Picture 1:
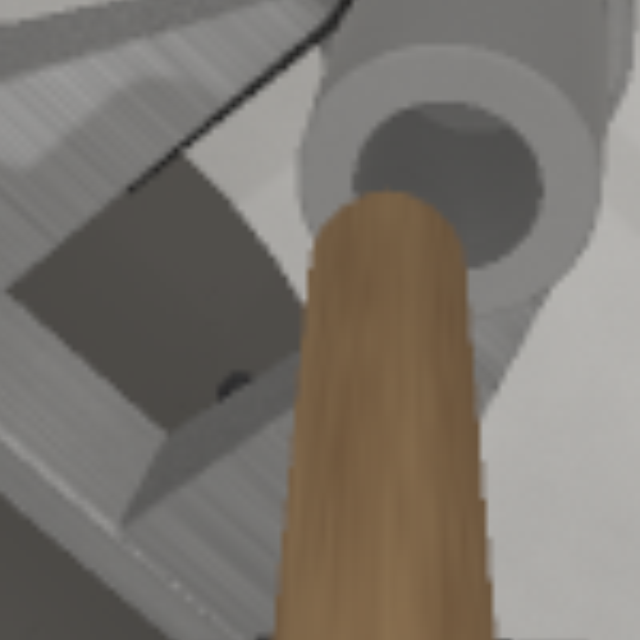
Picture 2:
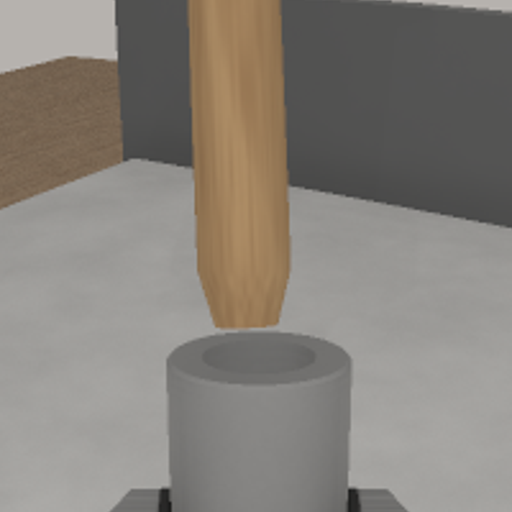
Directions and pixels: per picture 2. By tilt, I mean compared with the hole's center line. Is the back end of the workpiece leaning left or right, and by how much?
Left, 2°

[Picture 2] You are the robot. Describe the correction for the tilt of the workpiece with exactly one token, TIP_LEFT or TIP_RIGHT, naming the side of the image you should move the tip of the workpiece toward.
TIP_LEFT

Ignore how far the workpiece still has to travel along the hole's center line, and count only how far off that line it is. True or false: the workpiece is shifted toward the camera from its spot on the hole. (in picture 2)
True

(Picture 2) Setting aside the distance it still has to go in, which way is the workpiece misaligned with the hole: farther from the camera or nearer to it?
Nearer

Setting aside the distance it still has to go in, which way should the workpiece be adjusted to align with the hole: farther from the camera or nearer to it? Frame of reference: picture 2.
Farther

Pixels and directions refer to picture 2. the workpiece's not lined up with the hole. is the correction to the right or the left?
to the right

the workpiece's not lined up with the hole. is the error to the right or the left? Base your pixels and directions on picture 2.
to the left

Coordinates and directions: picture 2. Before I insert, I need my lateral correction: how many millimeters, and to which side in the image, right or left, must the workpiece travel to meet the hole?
1.3 mm, right

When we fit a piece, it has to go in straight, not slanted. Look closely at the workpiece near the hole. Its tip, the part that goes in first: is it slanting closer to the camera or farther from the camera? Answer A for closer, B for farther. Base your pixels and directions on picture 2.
A

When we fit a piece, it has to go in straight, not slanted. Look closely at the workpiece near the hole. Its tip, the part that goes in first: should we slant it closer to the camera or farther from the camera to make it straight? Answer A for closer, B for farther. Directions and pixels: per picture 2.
B
